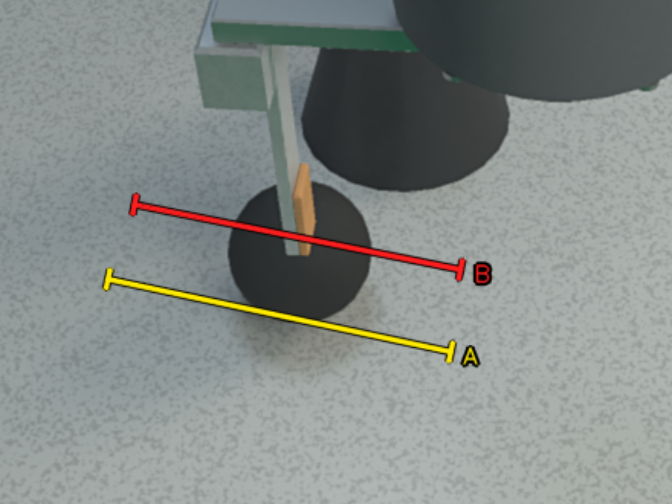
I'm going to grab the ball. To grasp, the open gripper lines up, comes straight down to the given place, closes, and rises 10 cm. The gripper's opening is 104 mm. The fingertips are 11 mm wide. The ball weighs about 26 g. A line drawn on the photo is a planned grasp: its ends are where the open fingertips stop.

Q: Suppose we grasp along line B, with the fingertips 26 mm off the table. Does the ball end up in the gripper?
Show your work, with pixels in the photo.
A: Open fingertips: [134, 204] and [460, 269]
Way in: clear.
The fingers overlap it by 18 mm from their tips.
Width at the pads: 41 mm
Once gripped, the pads press on it about 10° from head-on.
Weight: about 26 g
Center of mass: [300, 251], 2 mm horizontally from the middle of where it's gripped
The pads can hold that.
Answer: Yes
